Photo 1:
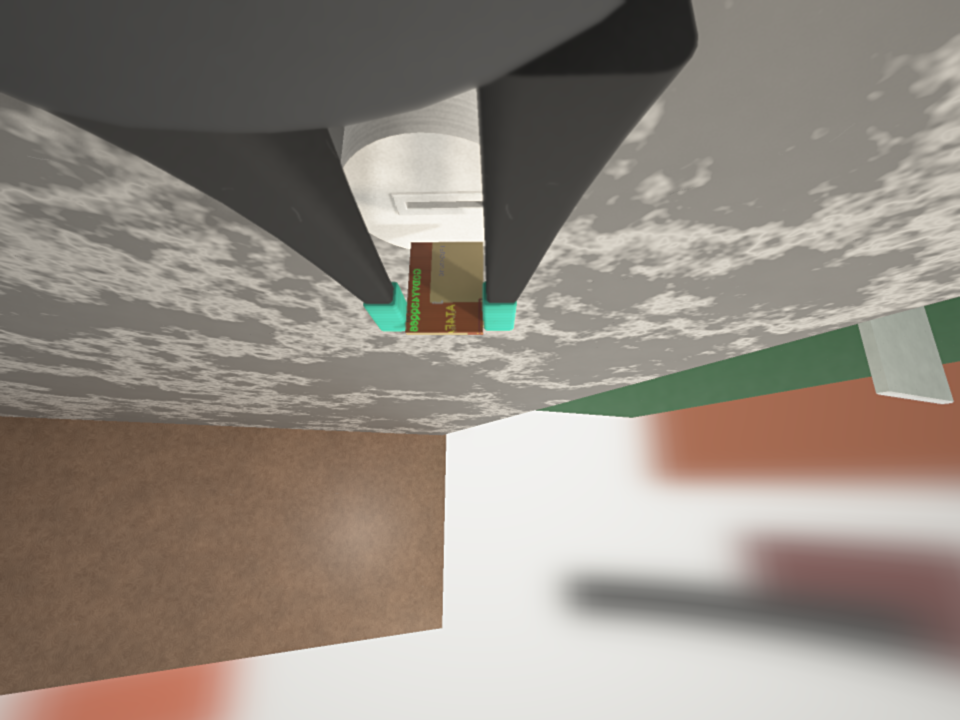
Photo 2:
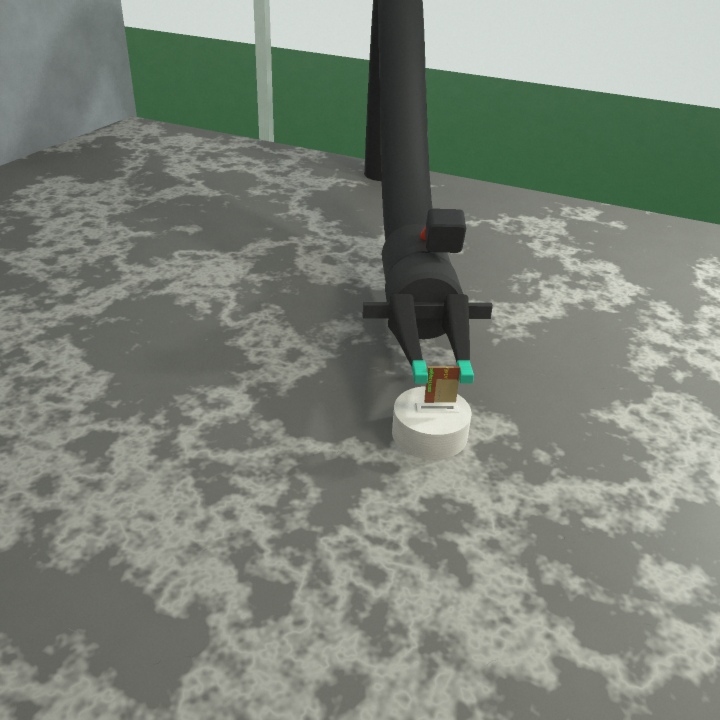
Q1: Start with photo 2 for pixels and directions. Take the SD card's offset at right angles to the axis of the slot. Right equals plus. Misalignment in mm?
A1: 1.6 mm

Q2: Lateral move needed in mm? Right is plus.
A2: -1.6 mm

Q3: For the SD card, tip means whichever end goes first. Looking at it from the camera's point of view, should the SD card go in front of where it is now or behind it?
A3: behind

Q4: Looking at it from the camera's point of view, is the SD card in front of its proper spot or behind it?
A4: front
